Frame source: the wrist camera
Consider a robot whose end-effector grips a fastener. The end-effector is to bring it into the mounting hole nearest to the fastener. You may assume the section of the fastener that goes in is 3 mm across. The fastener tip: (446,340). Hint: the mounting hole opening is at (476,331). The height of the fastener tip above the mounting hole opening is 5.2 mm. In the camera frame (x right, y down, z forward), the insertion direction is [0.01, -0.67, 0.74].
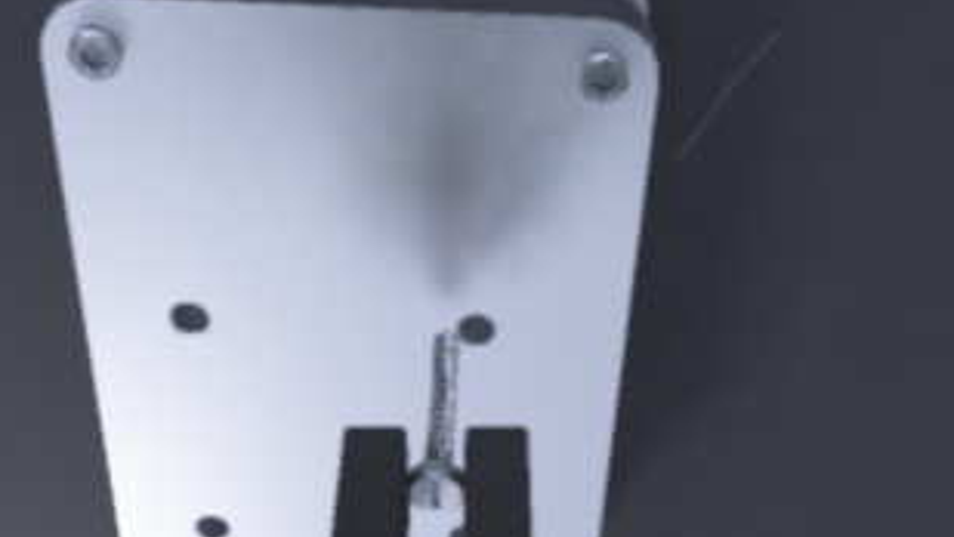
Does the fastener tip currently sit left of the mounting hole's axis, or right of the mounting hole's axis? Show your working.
Tip at (446,340), mounting hole at (476,331)
Gap along the axis ≈ 5.2 mm
Pushed straight in, it lands at (447,313)
Its miss has a component of 29.4 px left
Scale that way ≈ 8.97 px/mm
Offset = 29.4 / 8.97 = 3.3 mm
Answer: left

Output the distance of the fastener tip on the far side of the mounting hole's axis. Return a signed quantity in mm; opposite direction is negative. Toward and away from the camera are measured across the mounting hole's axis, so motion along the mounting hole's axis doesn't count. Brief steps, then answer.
Tip at (446,340), mounting hole at (476,331)
Gap along the axis ≈ 5.2 mm
Pushed straight in, it lands at (447,313)
Its miss has a component of 17.2 px closer to the camera
Scale that way ≈ 7.38 px/mm
Offset = 17.2 / 7.38 = 2.3 mm
Answer: -2.3

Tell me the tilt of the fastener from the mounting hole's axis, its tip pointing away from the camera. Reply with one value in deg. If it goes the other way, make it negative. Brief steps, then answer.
Tip at (446,340)
20 mm back along its center line: (437,470)
If it were straight, that would be at (440,460)
The difference has a component of 10.9 px farther from the camera
At about 7.69 px/mm, that's 10.9 / 7.69 = 1.4 mm
Its tail end leans asin(1.4 / 20) = 4° that way, so its tip points closer to the camera
Answer: -4
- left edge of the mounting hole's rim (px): (457,330)
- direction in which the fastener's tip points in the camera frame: [0.03, -0.72, 0.69]
